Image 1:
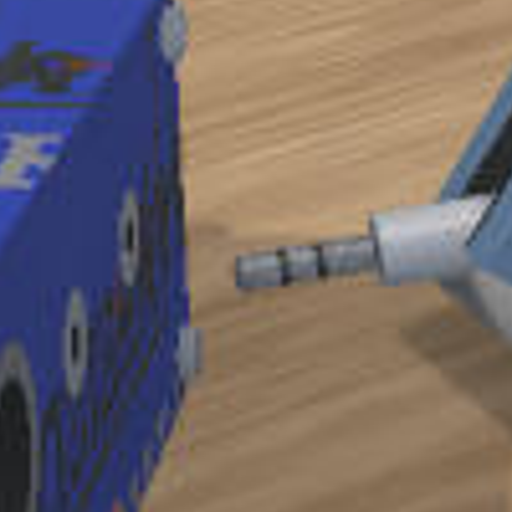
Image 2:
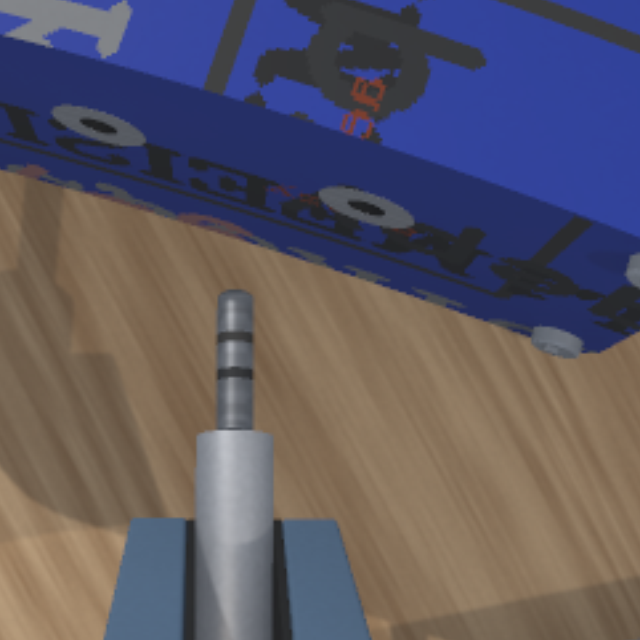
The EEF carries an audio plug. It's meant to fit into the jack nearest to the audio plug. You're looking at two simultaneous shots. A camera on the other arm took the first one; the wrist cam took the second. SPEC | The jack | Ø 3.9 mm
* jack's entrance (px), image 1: (129, 237)
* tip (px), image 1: (234, 275)
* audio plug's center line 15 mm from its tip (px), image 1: (387, 249)
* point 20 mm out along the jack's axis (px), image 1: (328, 240)
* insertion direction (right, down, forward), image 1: [-0.98, 0.00, 0.18]
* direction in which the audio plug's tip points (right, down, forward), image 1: [-0.98, 0.16, -0.09]
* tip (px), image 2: (235, 292)
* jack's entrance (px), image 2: (366, 207)
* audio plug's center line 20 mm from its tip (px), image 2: (234, 500)
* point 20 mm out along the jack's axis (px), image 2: (304, 401)
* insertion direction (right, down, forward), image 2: [0.31, -0.95, -0.04]
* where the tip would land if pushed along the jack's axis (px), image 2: (273, 178)
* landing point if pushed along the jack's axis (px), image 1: (111, 273)

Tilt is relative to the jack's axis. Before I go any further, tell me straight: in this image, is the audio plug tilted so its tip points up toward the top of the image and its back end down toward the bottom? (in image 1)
No

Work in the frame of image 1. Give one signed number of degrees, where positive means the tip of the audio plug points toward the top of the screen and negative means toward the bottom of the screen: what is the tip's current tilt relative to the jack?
-10

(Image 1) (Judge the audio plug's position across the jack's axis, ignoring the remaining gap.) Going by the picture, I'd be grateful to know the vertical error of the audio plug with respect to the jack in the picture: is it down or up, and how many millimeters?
Down, 3.5 mm

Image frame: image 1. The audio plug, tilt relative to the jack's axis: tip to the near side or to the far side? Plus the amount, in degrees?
15° to the near side

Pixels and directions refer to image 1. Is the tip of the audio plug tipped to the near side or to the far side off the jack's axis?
near side

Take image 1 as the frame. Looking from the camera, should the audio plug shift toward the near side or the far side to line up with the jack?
Far side

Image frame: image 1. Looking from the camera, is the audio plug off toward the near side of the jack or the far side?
Near side
